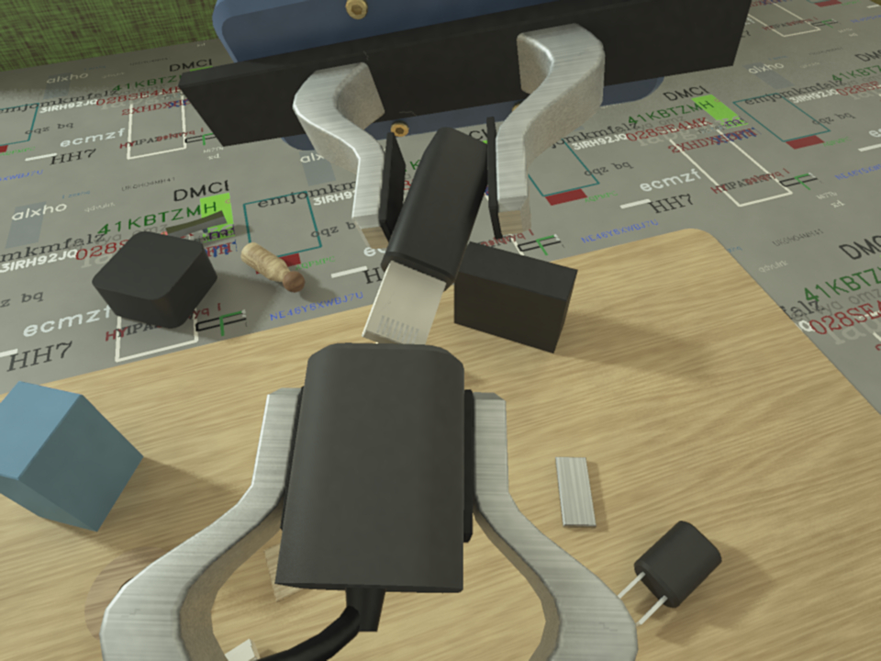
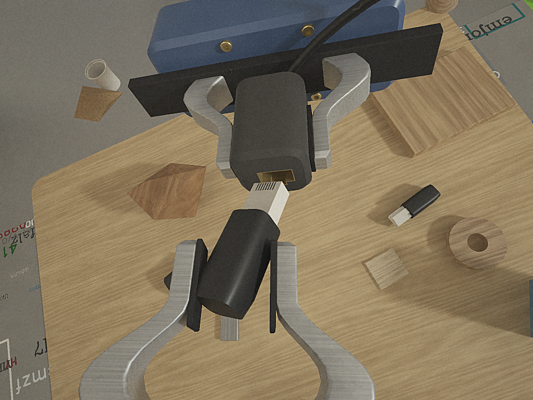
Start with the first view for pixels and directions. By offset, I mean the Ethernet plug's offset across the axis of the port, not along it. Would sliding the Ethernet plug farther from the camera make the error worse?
No
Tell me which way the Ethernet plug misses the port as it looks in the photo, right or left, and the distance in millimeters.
Right, 1.2 millimeters
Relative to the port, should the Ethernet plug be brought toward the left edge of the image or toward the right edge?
It should be brought toward the left edge.
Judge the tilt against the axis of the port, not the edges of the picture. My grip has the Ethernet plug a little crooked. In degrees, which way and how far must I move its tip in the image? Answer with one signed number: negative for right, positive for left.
-15°
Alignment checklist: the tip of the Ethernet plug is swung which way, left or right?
left
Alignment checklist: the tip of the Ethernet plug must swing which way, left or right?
right
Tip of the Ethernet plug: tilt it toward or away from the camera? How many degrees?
Toward, 13°
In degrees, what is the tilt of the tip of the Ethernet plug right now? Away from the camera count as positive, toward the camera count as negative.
+13°
